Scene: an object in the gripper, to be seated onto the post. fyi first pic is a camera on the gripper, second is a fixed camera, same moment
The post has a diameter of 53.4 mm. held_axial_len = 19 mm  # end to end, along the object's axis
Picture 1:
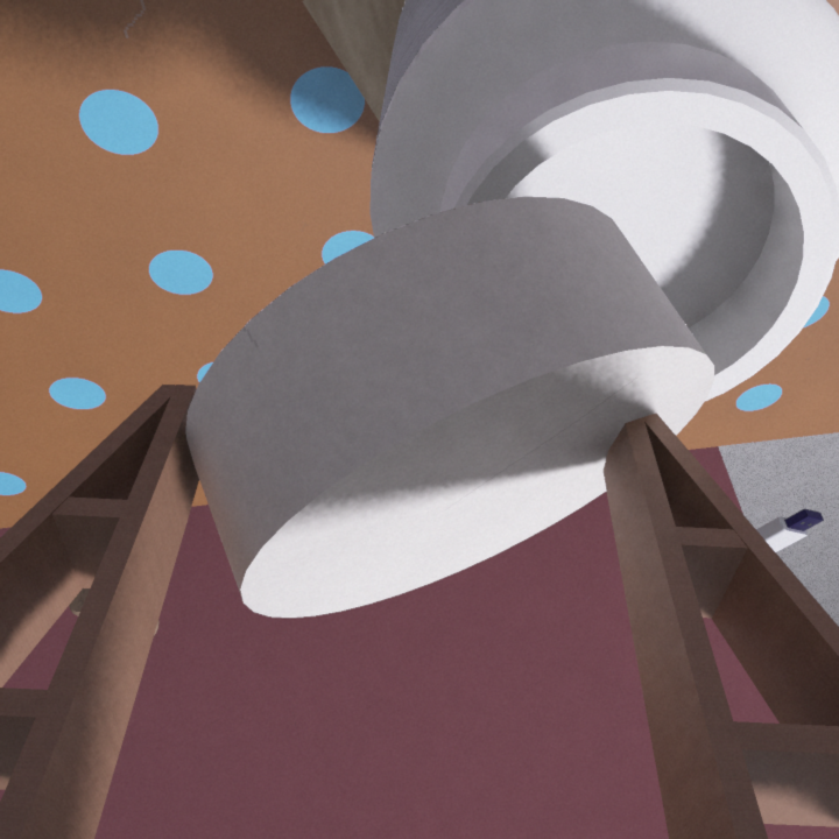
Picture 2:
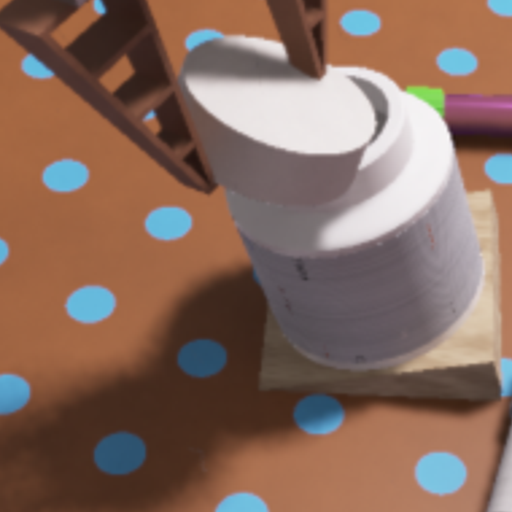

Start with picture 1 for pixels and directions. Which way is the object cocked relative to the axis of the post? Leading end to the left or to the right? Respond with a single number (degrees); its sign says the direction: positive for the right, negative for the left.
-22
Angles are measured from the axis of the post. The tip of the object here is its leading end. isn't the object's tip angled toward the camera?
yes
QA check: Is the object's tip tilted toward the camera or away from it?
The tip is tilted 27° toward the camera.
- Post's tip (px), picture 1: (633, 282)
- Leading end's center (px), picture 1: (417, 369)
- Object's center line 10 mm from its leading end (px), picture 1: (451, 436)
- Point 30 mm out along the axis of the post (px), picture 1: (677, 433)
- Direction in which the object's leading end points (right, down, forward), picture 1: [-0.41, -0.83, 0.38]
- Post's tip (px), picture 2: (321, 121)
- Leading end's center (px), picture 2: (261, 145)
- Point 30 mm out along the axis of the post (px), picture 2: (296, 48)
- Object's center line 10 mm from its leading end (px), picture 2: (271, 118)
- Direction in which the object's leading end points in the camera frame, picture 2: [-0.37, 0.76, 0.54]
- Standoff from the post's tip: 1.64 cm
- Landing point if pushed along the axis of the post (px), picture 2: (276, 184)
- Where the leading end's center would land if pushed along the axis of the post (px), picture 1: (421, 295)
